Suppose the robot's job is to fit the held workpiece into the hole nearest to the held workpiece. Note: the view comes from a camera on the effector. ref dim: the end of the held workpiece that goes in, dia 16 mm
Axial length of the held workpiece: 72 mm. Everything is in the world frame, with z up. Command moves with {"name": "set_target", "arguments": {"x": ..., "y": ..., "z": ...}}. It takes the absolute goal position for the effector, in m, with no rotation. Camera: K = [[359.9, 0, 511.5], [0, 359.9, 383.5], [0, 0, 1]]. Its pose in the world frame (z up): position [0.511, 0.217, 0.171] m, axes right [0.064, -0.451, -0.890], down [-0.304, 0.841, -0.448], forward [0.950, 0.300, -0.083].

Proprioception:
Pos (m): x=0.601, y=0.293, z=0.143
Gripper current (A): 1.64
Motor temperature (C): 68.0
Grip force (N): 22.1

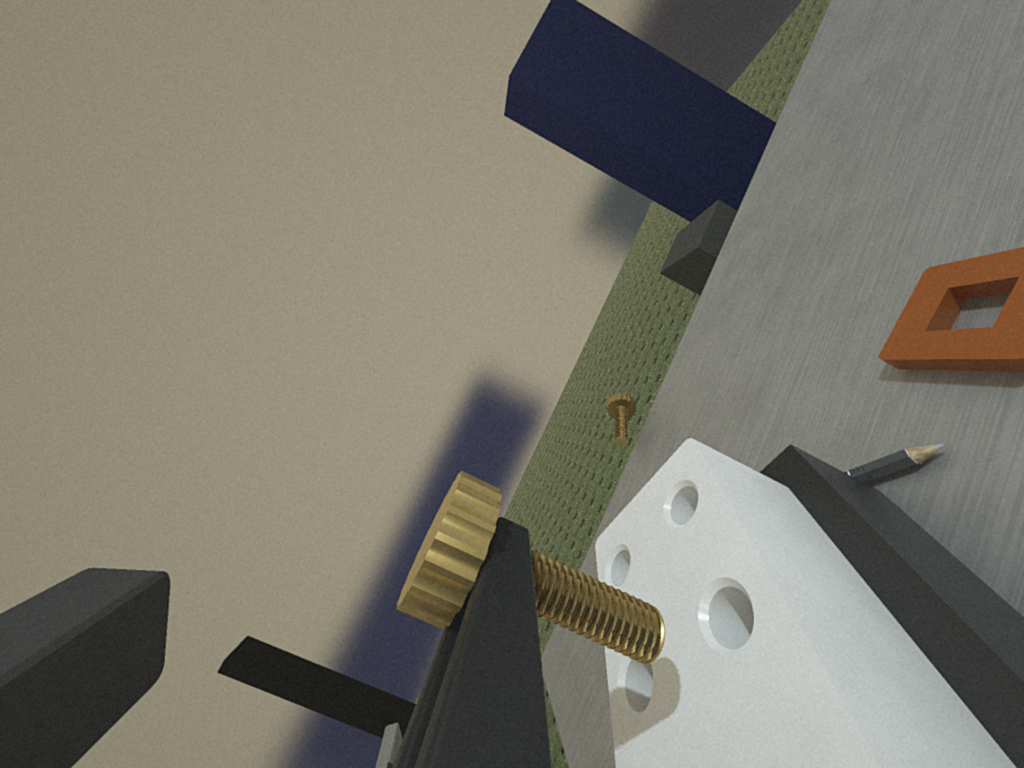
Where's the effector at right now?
x=0.601, y=0.293, z=0.143
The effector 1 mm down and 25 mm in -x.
{"name": "set_target", "arguments": {"x": 0.576, "y": 0.293, "z": 0.142}}
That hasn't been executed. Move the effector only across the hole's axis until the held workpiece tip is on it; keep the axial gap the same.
{"name": "set_target", "arguments": {"x": 0.606, "y": 0.279, "z": 0.143}}
